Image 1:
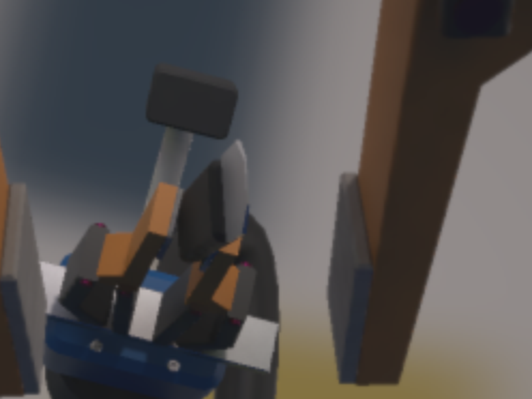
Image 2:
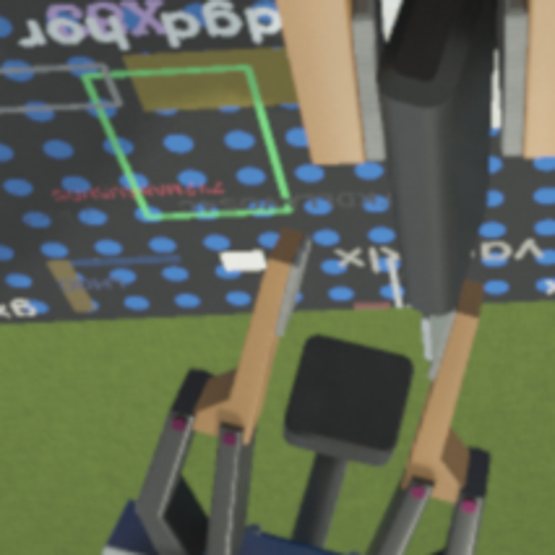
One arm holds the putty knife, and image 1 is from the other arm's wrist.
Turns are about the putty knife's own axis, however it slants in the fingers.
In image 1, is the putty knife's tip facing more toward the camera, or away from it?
toward
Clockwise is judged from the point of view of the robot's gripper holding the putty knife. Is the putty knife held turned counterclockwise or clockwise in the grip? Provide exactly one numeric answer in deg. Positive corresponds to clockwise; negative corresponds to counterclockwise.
18
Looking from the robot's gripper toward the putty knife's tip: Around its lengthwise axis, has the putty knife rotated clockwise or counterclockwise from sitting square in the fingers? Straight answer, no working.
clockwise
